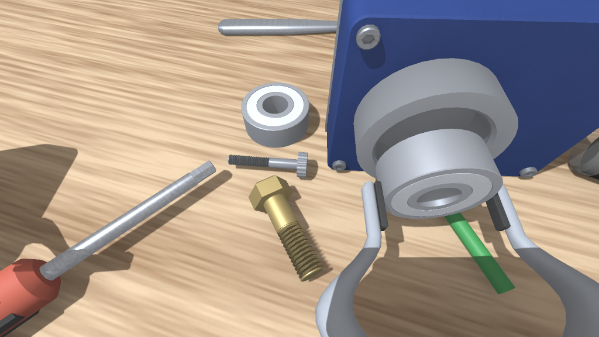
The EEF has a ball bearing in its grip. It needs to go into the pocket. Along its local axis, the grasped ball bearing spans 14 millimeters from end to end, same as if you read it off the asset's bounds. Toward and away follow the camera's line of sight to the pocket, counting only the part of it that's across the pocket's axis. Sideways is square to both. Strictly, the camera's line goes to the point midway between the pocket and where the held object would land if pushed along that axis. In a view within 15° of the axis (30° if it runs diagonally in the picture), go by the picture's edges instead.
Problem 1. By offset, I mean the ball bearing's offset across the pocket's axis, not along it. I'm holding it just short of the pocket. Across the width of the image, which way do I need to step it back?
To the right.

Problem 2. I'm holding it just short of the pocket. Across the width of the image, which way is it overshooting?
To the left.

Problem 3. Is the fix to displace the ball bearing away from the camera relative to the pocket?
No

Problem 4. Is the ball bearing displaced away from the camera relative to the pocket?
Yes

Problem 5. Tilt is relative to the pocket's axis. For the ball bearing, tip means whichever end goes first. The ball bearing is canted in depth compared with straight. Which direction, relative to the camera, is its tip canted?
Toward the camera

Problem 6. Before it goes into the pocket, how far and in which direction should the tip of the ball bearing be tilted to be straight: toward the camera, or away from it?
2° away from the camera

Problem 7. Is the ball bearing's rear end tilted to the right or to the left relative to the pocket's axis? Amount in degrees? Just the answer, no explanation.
Right, 3°

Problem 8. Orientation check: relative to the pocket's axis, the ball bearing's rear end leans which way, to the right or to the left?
Right
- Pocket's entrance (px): [430, 148]
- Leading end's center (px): [427, 162]
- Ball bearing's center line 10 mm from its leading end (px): [435, 187]
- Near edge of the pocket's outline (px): [421, 115]
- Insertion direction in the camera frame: [0.04, -0.84, 0.55]
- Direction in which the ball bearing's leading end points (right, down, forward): [-0.01, -0.84, 0.55]
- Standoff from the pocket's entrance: 0.0028 m
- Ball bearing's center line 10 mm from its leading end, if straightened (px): [433, 187]
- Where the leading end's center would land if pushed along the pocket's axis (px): [425, 156]
